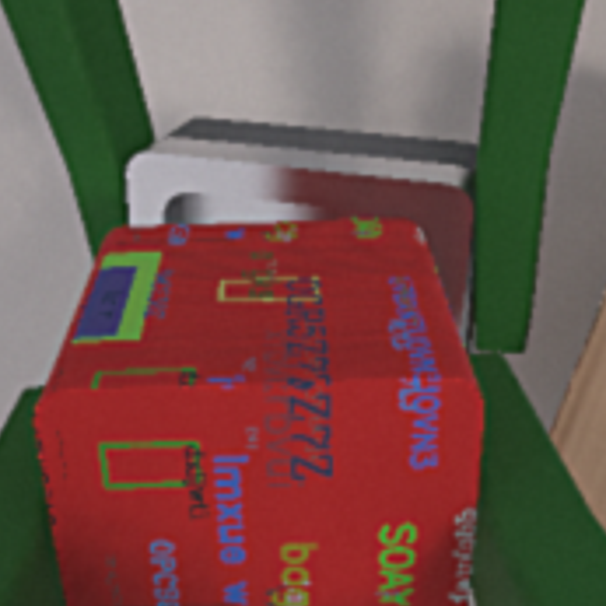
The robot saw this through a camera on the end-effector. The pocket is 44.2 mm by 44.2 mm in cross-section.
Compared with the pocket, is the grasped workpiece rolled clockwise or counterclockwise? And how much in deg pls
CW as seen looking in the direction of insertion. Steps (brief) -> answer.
Across its leading end, its midline runs from (116, 368) to (420, 359)
Matched to the pocket, that would run from (115, 364) to (420, 363)
So it's rolled about 2° counterclockwise
Answer: 2° counterclockwise

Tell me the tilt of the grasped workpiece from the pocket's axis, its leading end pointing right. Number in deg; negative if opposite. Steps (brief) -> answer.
Leading end at (268, 363)
30 mm back along its center line: (267, 501)
If it were straight, that would be at (184, 492)
The difference has a component of 79.9 px right
At about 8.82 px/mm, that's 79.9 / 8.82 = 9.1 mm
Its back end leans asin(9.1 / 30) = 18° that way, so its leading end points left
Answer: -18

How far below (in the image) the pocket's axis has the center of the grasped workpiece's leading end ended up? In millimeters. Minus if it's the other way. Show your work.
Leading end at (268, 363), pocket at (290, 329)
Gap along the axis ≈ 28.9 mm
Pushed straight in, it lands at (324, 280)
Its miss has a component of 53.6 px up in the image
Scale that way ≈ 5.53 px/mm
Offset = 53.6 / 5.53 = 9.7 mm
Answer: -9.7

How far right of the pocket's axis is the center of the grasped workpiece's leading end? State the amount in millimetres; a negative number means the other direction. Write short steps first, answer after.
Leading end at (268, 363), pocket at (290, 329)
Gap along the axis ≈ 28.9 mm
Pushed straight in, it lands at (324, 280)
Its miss has a component of 33.5 px right
Scale that way ≈ 5.93 px/mm
Offset = 33.5 / 5.93 = 5.6 mm
Answer: 5.6

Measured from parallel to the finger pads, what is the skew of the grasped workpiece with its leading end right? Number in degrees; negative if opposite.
0

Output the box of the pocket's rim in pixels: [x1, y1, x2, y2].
[160, 189, 432, 462]

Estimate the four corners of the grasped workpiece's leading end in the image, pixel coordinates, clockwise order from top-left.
(98, 226), (426, 216), (415, 482), (132, 491)

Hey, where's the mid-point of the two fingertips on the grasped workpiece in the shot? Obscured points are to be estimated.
(268, 428)

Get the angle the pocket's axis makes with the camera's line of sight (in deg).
31

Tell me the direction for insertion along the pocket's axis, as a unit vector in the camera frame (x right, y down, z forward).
[0.27, -0.44, 0.86]
